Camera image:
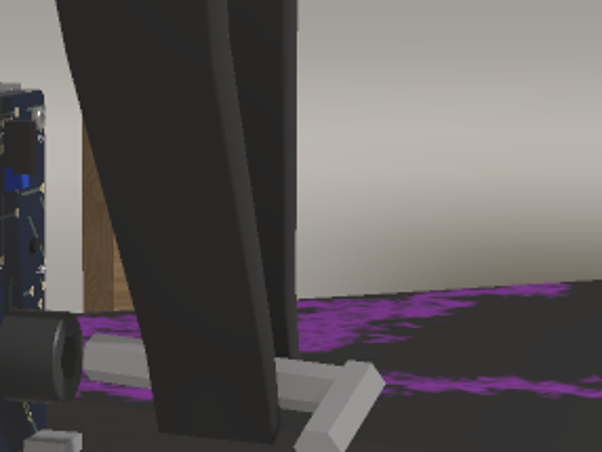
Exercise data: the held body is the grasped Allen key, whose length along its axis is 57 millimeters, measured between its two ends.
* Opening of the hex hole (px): (69, 358)
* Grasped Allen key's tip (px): (90, 356)
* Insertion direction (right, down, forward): [-0.92, 0.00, 0.38]
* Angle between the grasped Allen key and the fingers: 88°
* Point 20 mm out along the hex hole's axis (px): (170, 365)
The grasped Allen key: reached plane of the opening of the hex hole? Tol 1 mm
No
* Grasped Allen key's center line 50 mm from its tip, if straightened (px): (352, 373)
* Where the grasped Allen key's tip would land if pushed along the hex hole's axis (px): (69, 354)
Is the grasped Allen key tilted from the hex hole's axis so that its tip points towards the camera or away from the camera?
Away
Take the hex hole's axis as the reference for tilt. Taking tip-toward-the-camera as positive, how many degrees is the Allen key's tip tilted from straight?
-7 degrees
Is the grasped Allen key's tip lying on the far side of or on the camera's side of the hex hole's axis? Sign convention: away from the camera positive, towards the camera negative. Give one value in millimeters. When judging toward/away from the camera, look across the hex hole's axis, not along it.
-0.4
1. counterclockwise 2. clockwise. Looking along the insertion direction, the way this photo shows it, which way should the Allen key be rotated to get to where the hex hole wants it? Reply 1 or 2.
2
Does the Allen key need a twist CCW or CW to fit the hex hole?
It needs a 23° twist CW.
